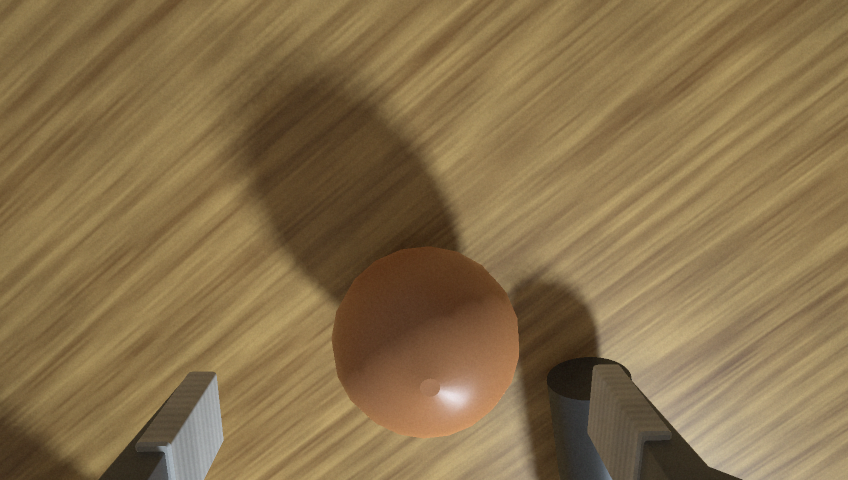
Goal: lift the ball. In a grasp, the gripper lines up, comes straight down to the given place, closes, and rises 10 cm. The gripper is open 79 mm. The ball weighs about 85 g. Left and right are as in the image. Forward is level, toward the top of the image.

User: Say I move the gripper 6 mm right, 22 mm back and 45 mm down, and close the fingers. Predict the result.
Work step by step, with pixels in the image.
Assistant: Open fingertips: (294, 388) and (555, 383)
Their height above the table: 61 mm
Way in: clear.
The fingers overlap it by 4 mm from their tips.
They meet a corner or a slope.
That's too steep for friction to hold.
Answer: It slips out of the fingers as they lift.

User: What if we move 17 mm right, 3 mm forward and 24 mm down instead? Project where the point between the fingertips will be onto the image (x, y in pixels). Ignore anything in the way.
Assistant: (473, 338)

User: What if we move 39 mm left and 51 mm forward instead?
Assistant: (195, 168)

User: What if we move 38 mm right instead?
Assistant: (582, 399)

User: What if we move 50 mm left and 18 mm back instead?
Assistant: (179, 478)

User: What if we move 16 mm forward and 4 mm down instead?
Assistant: (406, 329)

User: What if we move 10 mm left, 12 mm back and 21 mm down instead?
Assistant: (367, 401)

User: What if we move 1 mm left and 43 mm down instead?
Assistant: (400, 321)
